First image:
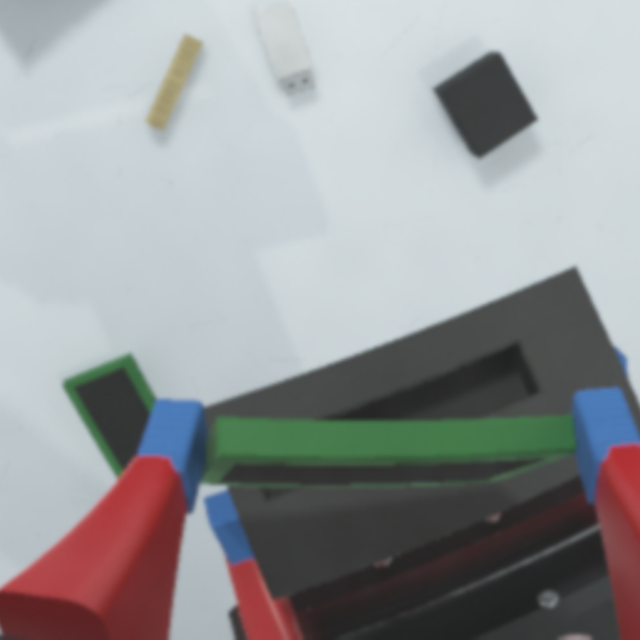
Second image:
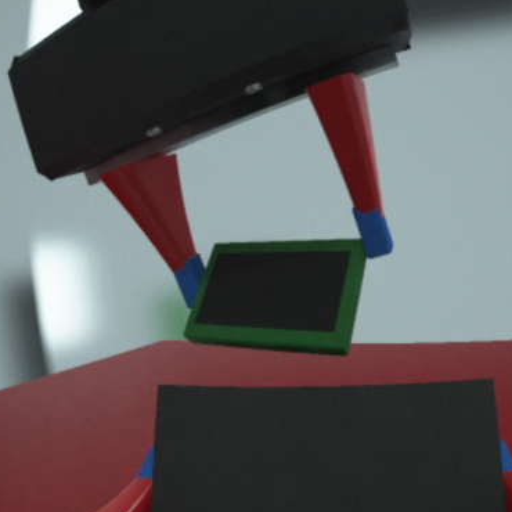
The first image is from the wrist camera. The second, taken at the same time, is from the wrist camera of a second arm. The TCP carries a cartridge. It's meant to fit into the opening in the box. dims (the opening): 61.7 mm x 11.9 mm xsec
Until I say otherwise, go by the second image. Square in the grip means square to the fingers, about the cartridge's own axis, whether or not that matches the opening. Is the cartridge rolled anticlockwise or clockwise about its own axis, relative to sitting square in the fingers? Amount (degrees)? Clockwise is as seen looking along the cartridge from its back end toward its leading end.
2° anticlockwise
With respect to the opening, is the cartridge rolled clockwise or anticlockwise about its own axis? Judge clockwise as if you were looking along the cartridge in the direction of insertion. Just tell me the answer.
Clockwise
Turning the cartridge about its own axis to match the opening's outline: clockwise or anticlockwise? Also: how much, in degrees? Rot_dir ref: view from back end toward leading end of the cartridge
20° anticlockwise
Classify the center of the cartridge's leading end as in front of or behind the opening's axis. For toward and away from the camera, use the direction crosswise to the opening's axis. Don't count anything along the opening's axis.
In front
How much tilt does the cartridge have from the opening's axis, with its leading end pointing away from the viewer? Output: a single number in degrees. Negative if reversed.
-2
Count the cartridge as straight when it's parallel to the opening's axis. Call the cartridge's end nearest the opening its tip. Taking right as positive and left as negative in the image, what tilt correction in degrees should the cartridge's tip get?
13°
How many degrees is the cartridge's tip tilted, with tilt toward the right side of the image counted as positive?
-13°
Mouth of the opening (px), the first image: (396, 422)
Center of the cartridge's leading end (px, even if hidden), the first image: (349, 471)
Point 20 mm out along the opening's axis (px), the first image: (407, 415)
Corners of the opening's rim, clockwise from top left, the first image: (246, 446), (518, 342), (540, 391), (266, 500)
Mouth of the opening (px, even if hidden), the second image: (304, 404)
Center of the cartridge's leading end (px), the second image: (258, 347)
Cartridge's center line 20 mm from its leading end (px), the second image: (274, 289)
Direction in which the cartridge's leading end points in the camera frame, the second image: [-0.20, 0.85, -0.49]
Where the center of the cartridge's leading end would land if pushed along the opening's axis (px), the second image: (257, 401)
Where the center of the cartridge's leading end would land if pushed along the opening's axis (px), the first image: (345, 471)
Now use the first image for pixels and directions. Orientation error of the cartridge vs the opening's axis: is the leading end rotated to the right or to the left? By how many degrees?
11° left
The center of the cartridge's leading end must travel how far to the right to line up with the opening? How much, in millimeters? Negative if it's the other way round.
11
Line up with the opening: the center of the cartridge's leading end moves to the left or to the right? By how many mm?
11 mm right
